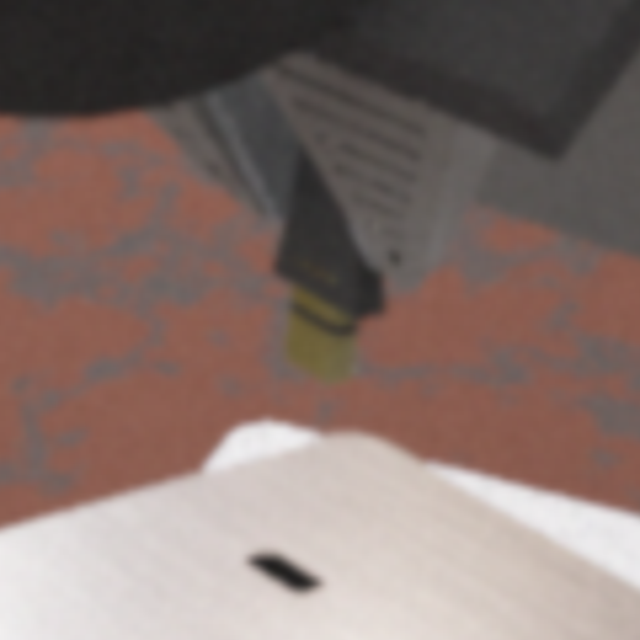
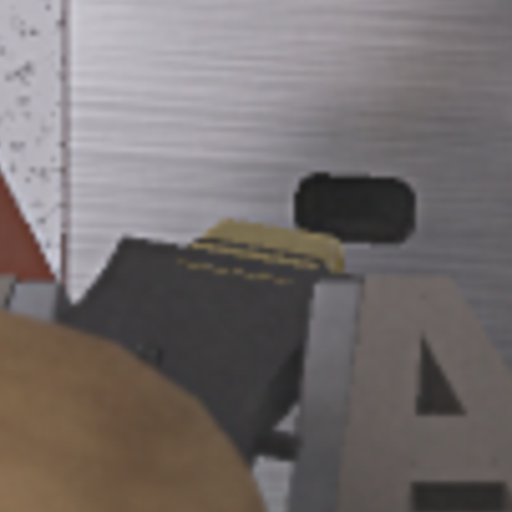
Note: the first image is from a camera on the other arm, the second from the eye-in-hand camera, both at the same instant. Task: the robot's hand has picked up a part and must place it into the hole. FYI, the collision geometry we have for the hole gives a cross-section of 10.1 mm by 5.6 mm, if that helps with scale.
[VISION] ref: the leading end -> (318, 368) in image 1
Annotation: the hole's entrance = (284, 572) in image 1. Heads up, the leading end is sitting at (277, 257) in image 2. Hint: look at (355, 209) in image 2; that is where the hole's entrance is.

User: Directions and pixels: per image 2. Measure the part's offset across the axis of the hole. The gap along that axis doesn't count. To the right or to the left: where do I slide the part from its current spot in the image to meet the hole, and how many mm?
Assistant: To the right, 1.2 mm
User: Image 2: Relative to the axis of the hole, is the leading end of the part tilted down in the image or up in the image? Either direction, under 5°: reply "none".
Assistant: none
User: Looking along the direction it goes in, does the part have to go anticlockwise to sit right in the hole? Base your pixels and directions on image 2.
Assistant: Yes
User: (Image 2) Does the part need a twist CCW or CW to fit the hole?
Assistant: It needs a 6° twist CCW.
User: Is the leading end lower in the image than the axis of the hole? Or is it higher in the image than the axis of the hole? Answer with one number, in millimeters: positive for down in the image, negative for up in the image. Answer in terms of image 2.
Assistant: -1.8
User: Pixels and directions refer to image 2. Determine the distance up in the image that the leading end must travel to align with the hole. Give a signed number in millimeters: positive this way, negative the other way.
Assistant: -1.8
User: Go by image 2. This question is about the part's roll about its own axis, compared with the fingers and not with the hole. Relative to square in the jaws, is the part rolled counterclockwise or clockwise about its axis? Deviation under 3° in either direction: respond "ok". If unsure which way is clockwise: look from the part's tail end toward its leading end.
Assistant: Clockwise
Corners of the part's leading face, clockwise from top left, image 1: (281, 356), (308, 351), (354, 379), (327, 385)
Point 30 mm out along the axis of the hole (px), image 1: (321, 341)
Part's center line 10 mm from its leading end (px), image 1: (328, 283)
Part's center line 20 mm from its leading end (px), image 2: (184, 356)
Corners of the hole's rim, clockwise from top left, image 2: (297, 173), (415, 181), (412, 245), (295, 237)
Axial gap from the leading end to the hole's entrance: 25.9 mm
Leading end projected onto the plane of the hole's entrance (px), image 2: (340, 188)
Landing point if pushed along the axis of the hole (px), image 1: (286, 564)
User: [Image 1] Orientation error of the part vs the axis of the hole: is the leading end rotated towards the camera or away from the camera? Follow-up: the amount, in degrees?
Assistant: 0°
